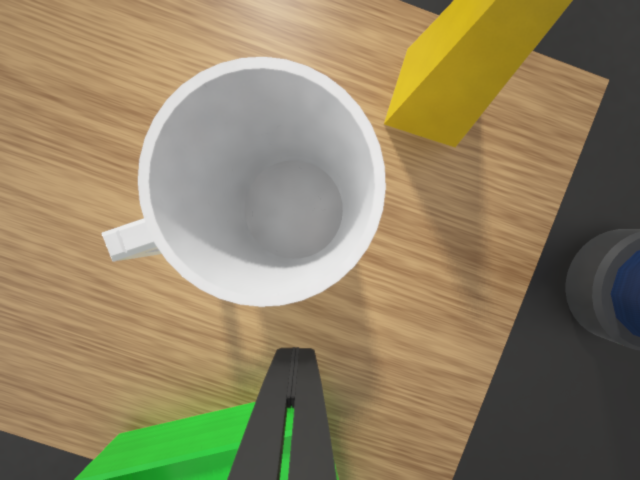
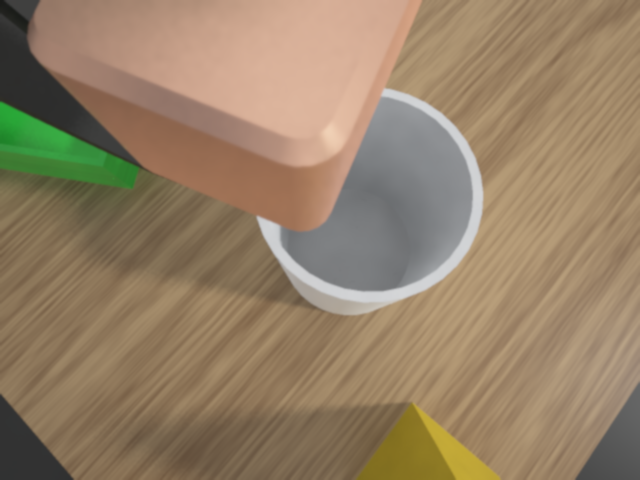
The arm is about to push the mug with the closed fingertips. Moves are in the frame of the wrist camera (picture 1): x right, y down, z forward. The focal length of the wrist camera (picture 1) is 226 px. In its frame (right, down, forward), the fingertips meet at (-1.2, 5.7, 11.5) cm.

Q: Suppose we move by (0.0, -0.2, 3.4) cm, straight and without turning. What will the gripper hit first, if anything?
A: Nothing

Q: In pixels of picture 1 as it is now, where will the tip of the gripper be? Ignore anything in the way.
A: (301, 324)

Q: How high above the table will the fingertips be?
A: 3.0 cm

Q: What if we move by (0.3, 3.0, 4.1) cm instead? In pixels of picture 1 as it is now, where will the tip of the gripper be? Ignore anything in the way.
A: (306, 366)

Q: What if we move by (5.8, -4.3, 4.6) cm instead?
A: (385, 259)
